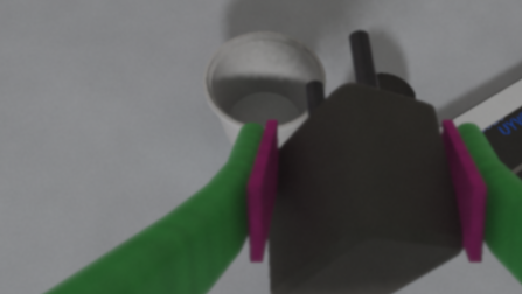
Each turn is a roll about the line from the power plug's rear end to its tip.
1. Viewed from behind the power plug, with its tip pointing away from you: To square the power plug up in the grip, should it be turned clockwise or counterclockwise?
counterclockwise
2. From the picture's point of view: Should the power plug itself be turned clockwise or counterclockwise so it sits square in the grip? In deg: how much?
counterclockwise, 31°
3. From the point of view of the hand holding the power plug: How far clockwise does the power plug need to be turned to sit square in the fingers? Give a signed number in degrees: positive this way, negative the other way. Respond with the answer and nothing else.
-31
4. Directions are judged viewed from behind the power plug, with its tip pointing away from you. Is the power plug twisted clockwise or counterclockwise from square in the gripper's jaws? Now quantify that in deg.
clockwise, 31°
